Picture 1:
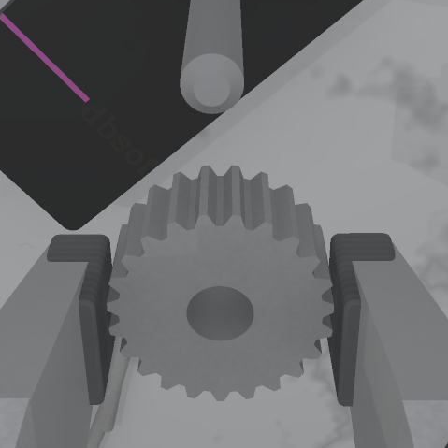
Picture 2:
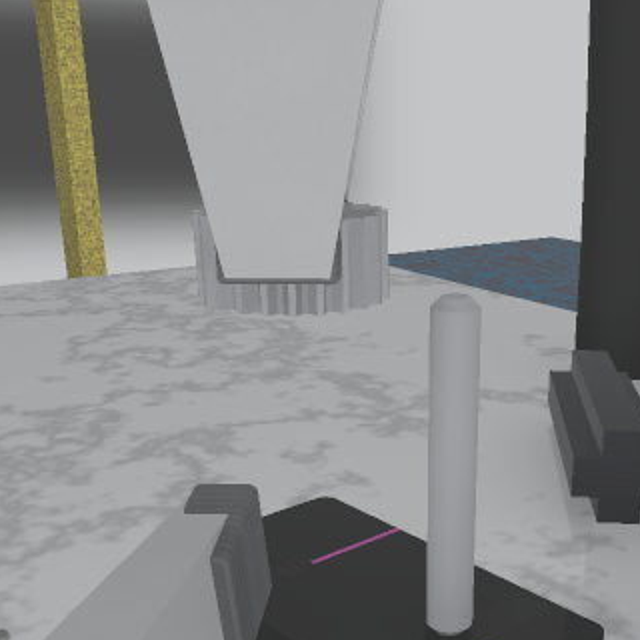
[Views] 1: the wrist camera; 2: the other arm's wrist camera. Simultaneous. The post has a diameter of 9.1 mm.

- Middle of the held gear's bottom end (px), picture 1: [220, 257]
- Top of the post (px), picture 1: [211, 89]
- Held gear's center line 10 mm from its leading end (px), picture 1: [220, 295]
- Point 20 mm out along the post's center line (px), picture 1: [209, 152]
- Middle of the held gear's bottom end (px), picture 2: [295, 296]
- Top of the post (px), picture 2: [455, 295]
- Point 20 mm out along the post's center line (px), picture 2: [458, 177]
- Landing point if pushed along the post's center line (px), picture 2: [295, 296]
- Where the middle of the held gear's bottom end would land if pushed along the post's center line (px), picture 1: [220, 257]
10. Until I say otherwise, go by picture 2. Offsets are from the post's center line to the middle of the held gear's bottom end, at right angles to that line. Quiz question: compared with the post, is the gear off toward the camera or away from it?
Toward it
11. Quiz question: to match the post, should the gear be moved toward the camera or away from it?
Away from it
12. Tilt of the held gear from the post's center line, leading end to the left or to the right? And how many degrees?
0 degrees
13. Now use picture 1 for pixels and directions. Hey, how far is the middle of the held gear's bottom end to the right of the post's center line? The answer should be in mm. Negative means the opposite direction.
1.9
